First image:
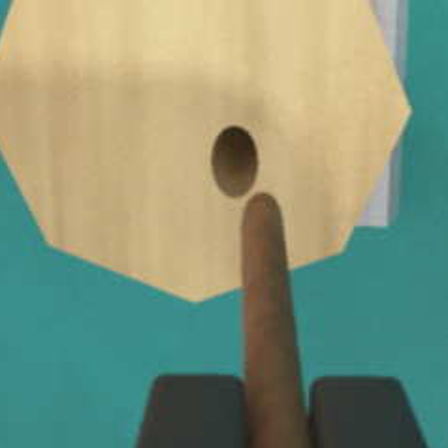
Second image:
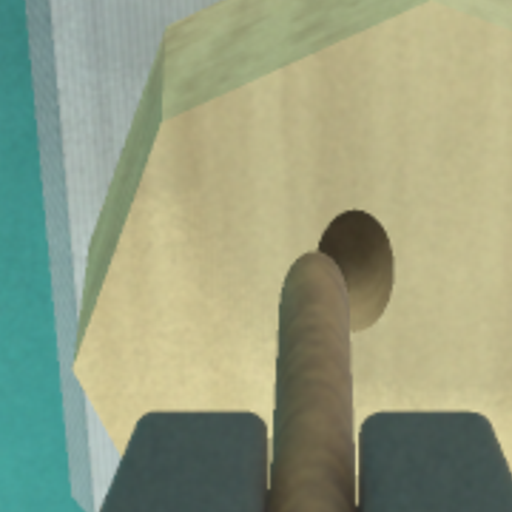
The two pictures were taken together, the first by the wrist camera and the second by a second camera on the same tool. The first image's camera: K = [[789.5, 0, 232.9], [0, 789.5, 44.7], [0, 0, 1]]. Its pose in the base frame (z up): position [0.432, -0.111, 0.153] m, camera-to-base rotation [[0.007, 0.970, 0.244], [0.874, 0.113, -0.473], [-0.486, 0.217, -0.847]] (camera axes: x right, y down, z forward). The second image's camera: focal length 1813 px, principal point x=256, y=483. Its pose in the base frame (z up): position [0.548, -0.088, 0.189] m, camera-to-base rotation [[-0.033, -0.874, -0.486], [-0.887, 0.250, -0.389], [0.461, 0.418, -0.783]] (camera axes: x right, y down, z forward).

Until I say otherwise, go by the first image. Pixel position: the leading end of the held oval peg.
x=261, y=226
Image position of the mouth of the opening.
x=234, y=162
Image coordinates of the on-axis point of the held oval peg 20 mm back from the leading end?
x=268, y=313
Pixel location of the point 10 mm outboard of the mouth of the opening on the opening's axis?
x=230, y=188
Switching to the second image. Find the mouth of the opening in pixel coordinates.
x=354, y=271
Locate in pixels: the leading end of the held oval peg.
x=314, y=311
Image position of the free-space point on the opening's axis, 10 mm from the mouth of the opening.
x=363, y=314
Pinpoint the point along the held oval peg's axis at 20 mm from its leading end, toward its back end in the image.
x=313, y=406
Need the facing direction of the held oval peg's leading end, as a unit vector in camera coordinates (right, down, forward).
[0.03, -0.45, 0.89]
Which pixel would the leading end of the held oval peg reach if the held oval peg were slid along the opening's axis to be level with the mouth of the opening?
x=304, y=243
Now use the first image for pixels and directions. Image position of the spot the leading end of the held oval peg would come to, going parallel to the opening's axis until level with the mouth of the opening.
x=264, y=180
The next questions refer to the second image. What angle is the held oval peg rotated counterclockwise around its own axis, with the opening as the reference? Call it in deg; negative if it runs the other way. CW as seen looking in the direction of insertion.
-1.3
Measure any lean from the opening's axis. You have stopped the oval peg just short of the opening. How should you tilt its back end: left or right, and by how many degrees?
Right, 3.0°
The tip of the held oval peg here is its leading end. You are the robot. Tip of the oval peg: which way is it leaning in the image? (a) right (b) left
a
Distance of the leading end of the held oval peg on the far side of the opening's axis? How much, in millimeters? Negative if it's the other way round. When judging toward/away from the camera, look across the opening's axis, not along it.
-3.7
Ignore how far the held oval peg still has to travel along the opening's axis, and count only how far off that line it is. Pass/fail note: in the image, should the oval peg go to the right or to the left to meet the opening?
To the right
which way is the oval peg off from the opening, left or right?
left
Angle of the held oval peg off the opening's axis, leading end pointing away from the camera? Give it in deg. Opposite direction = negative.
3.1
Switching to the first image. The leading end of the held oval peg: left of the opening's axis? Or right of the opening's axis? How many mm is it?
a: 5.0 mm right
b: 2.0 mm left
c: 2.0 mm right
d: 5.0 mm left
a
